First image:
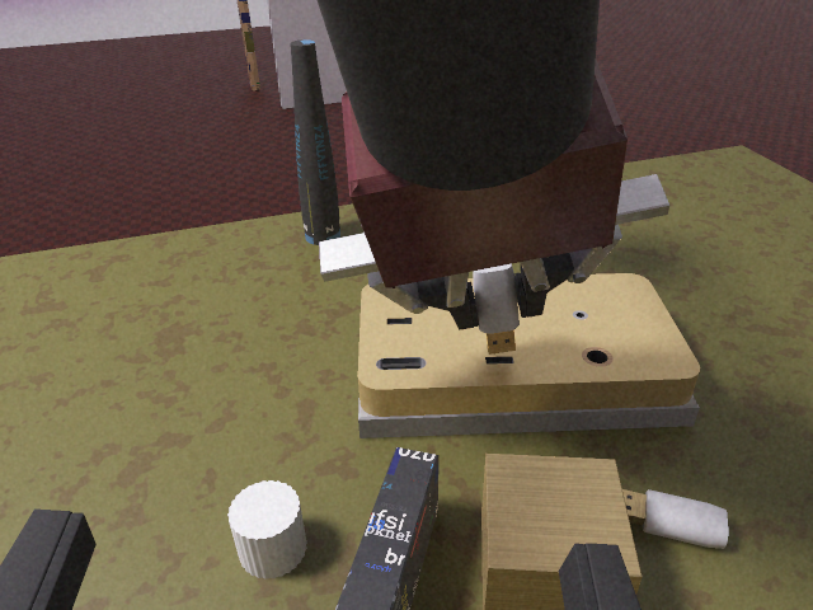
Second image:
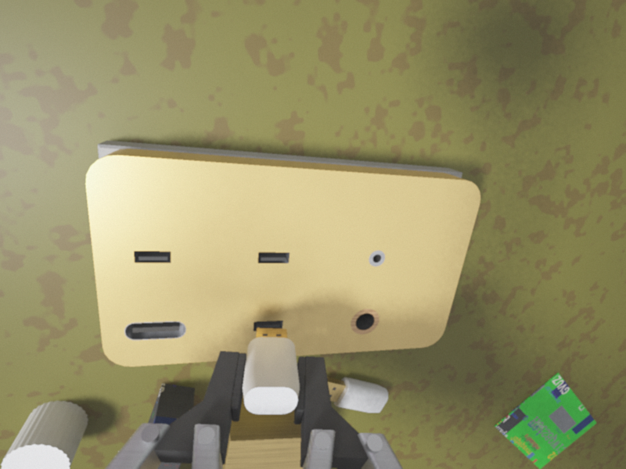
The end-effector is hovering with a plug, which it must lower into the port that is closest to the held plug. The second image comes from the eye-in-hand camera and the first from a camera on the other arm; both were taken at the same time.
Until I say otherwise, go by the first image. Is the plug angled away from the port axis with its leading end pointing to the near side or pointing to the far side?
near side
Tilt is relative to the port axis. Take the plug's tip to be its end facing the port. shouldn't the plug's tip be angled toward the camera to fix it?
no
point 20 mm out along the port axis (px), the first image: (502, 324)
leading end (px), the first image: (501, 350)
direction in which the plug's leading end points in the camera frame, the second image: [-0.11, -0.22, 0.97]
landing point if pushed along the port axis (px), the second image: (269, 325)
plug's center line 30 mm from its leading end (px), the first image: (495, 289)
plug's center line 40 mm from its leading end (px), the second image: (271, 399)
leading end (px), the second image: (271, 333)
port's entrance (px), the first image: (499, 360)
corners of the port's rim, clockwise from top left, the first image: (485, 357), (512, 356), (514, 363), (486, 364)
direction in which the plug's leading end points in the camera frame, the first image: [0.16, 0.87, 0.47]
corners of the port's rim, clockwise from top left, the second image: (253, 321), (283, 320), (282, 329), (253, 331)
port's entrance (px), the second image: (268, 325)
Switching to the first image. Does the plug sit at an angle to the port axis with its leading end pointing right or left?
right
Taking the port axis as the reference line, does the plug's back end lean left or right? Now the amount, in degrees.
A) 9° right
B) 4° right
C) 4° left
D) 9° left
D
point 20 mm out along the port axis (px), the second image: (274, 357)
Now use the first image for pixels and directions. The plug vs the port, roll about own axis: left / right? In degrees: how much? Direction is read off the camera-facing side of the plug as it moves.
0°
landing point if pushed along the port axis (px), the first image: (500, 359)
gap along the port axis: 6 mm
